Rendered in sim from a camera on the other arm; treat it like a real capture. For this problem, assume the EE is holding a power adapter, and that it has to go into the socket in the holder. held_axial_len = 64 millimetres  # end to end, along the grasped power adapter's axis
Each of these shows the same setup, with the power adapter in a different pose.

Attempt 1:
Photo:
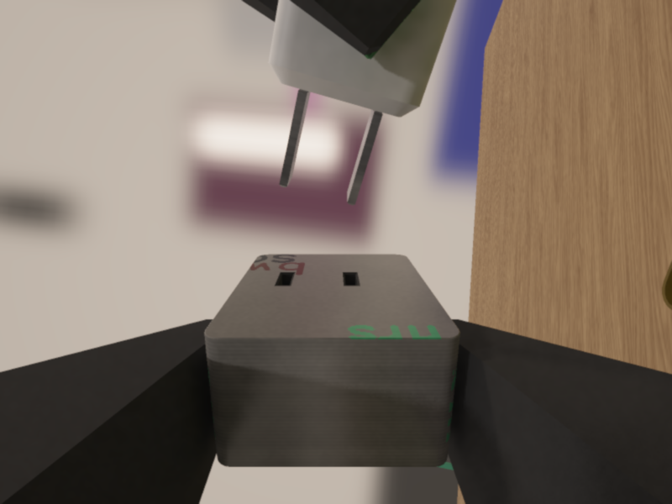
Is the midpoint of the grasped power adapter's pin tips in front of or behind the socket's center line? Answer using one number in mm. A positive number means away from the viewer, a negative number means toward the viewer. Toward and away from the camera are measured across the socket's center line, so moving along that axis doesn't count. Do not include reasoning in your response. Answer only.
3

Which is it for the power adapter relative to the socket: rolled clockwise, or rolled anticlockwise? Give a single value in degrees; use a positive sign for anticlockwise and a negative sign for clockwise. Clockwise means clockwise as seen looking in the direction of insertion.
-1

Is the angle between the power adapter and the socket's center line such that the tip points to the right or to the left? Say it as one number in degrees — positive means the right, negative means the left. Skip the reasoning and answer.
-14
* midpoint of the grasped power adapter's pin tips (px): [318, 191]
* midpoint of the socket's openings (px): [318, 278]

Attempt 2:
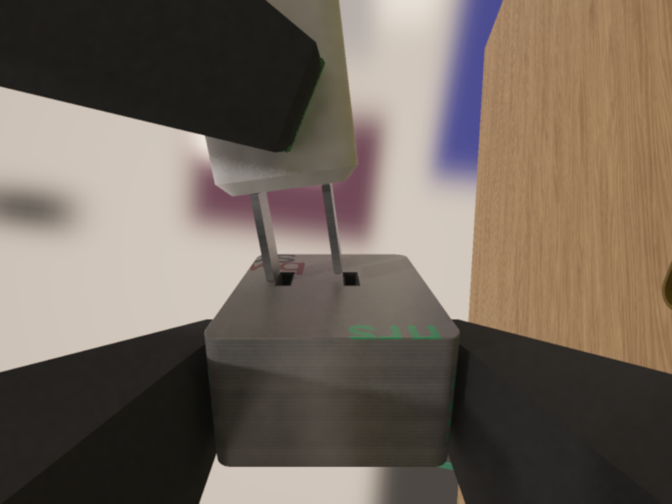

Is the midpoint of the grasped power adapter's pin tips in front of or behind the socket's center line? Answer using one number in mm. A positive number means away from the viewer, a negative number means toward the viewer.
0

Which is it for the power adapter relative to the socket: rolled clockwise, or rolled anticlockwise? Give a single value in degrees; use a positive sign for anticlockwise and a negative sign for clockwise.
-2

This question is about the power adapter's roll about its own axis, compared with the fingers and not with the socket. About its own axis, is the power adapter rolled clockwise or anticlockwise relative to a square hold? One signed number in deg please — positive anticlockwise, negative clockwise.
0

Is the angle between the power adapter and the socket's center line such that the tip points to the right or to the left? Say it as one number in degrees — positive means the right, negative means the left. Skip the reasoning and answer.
8
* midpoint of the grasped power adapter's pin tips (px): [306, 273]
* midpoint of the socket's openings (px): [318, 278]

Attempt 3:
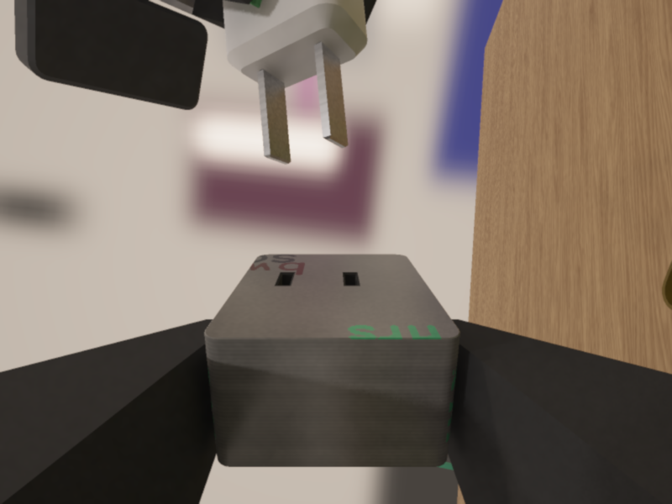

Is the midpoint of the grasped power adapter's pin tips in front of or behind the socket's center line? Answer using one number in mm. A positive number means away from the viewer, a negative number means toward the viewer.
2

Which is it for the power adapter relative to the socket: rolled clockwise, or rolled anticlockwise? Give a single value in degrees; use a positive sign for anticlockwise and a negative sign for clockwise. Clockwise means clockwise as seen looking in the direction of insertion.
-29

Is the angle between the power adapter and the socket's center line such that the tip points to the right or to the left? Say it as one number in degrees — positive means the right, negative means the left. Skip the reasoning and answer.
4
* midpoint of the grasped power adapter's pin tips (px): [305, 152]
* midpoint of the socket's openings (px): [318, 278]

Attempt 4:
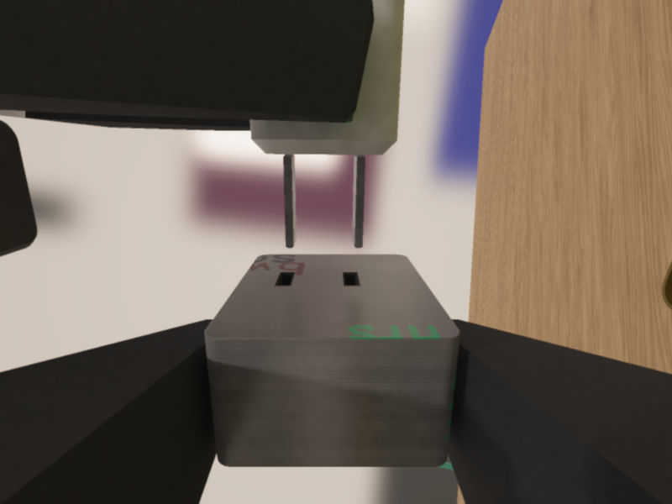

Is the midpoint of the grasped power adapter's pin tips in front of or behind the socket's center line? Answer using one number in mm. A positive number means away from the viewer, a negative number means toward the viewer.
1

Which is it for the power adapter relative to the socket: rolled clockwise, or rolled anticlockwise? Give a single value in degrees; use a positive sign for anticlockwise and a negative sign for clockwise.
1

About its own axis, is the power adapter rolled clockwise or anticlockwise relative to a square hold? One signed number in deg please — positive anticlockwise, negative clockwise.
0

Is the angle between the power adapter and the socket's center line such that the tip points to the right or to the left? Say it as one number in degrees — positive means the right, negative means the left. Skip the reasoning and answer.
0
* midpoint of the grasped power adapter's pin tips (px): [324, 244]
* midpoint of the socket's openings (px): [318, 278]
